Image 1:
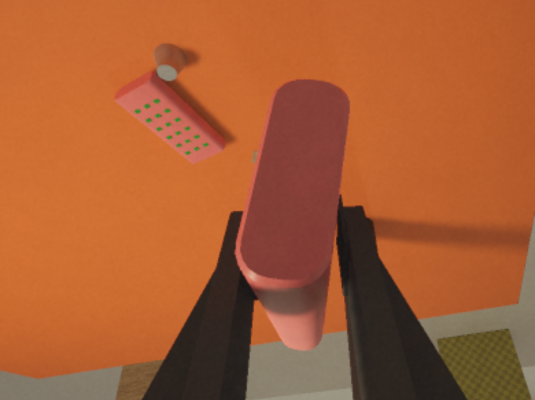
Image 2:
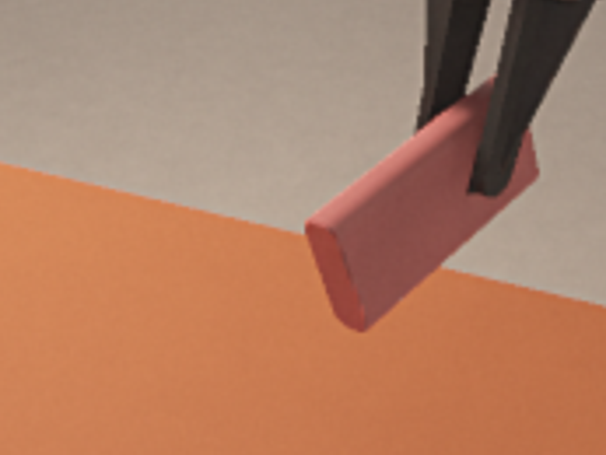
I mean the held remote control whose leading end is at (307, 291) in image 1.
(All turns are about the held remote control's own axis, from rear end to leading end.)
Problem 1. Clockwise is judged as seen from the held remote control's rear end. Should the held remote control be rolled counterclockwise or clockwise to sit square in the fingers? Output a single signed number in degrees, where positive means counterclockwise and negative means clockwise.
11
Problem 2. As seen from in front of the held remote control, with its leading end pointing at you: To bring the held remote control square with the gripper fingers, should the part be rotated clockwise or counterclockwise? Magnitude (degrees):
11° clockwise
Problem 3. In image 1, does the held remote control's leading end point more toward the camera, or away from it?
Away
